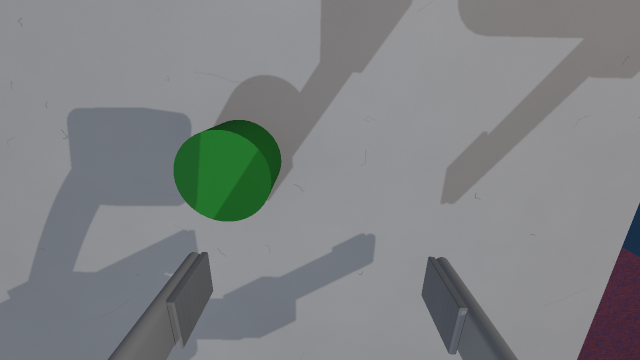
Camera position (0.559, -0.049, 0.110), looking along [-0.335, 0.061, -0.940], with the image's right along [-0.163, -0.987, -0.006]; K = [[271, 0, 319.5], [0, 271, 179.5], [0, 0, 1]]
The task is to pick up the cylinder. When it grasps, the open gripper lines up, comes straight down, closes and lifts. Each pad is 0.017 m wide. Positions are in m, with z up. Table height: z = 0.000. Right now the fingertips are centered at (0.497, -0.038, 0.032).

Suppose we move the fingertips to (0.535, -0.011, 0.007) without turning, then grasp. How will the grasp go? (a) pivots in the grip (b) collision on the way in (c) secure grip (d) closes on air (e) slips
c

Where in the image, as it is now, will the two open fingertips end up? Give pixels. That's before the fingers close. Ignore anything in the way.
(141, 160) and (330, 164)
